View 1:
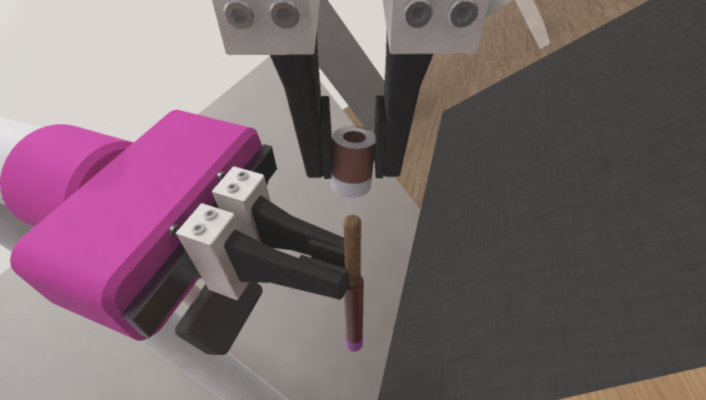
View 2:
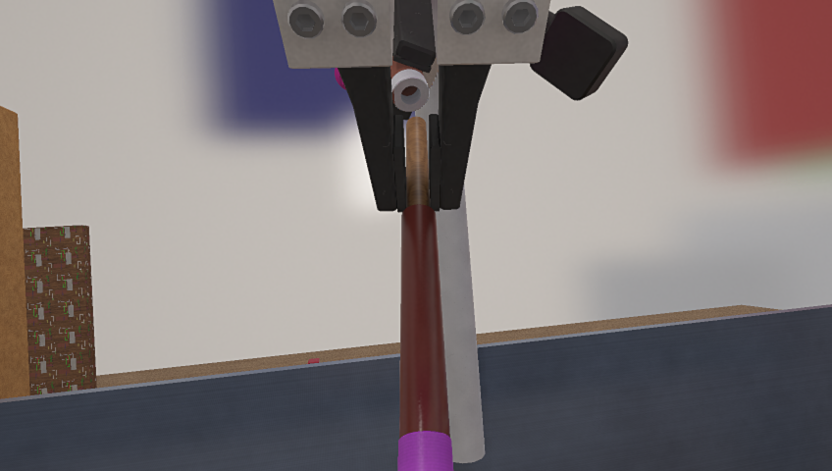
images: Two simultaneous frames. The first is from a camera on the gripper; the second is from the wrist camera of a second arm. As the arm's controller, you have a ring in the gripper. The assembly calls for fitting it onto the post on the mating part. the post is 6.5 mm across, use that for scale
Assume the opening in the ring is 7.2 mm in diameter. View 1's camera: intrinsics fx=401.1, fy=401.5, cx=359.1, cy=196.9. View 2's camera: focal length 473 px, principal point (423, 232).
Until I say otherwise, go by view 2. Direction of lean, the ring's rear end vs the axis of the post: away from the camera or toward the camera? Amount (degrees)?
0.6° away
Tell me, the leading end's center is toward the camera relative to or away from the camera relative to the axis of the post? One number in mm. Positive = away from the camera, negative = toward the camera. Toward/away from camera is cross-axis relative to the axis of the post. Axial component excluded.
-0.9
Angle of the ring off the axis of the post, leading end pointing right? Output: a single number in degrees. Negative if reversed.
10.1
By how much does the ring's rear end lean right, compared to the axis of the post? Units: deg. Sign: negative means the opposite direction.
-10.1
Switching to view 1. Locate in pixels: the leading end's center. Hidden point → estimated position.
(350, 185)
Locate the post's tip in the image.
(352, 219)
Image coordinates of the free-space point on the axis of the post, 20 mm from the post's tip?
(351, 181)
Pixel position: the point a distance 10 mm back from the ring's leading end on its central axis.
(352, 160)
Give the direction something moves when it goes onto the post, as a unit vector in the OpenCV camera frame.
[0.00, 0.67, 0.74]
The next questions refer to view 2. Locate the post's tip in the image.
(416, 123)
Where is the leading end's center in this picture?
(410, 95)
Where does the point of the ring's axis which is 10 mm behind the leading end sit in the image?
(405, 81)
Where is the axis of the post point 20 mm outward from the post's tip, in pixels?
(415, 91)
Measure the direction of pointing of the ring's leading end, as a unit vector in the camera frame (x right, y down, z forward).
[0.20, 0.70, -0.68]
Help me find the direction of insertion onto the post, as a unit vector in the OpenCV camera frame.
[0.03, 0.73, -0.69]
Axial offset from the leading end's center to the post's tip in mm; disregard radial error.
16.1 mm
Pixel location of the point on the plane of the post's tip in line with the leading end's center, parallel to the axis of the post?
(411, 121)
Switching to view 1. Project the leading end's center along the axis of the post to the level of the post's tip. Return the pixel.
(351, 216)
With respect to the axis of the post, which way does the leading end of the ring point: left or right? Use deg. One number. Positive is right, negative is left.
-4.3
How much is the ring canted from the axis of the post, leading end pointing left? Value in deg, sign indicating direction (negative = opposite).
4.3
